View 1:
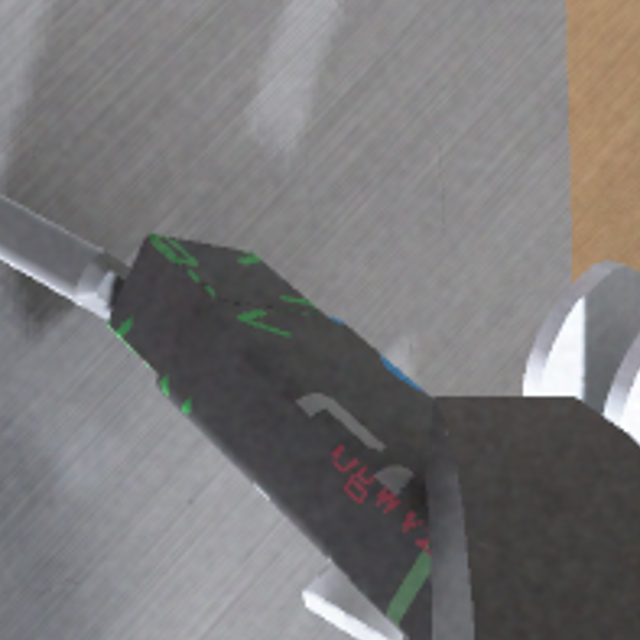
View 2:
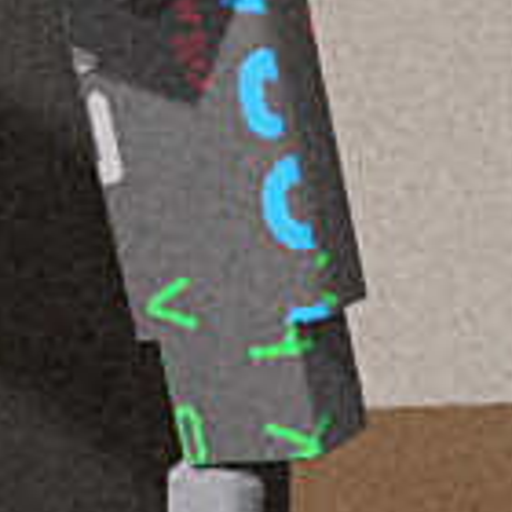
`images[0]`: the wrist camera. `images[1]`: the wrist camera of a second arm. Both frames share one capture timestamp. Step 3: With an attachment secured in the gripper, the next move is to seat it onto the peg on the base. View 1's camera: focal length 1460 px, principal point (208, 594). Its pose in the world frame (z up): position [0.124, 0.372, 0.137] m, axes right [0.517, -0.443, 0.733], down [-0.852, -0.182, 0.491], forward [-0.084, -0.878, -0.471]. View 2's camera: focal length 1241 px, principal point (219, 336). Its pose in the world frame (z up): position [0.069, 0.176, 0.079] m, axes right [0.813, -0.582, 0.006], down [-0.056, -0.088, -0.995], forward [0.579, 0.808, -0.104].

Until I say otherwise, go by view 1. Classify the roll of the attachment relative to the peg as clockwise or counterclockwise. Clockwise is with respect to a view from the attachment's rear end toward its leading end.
counterclockwise
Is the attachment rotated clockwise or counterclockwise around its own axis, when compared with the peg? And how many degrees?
counterclockwise, 19°
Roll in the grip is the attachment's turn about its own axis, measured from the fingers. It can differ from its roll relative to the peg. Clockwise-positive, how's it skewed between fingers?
+27°
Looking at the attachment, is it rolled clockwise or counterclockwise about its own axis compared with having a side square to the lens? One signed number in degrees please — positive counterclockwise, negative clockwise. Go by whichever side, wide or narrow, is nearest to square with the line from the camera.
24
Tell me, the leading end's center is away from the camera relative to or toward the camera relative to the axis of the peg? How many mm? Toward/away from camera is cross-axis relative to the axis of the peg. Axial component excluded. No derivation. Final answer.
away, 4.8 mm
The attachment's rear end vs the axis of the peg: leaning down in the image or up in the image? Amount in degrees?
down, 11°
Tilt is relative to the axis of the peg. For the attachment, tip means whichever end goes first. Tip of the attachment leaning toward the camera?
No
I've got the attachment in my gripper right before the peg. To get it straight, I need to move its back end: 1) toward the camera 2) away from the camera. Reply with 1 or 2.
2
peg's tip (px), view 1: (122, 295)
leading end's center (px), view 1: (180, 287)
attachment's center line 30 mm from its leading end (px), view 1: (386, 477)
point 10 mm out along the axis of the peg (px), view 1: (203, 340)
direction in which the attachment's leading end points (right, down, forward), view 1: [-0.57, -0.63, 0.53]
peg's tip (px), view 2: (214, 463)
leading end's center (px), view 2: (278, 446)
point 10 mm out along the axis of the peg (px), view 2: (215, 352)
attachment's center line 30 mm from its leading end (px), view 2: (204, 107)
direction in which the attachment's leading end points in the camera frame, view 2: [0.21, 0.97, 0.13]
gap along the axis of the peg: 1.9 mm
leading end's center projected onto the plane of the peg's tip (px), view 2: (277, 467)
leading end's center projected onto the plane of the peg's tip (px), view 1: (166, 279)
